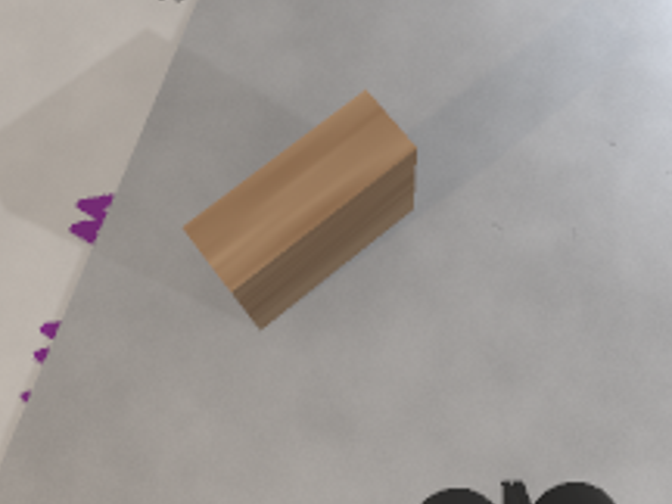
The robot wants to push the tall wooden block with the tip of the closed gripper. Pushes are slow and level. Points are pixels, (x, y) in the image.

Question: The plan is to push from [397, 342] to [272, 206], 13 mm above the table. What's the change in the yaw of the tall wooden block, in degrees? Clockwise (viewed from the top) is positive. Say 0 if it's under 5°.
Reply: 41
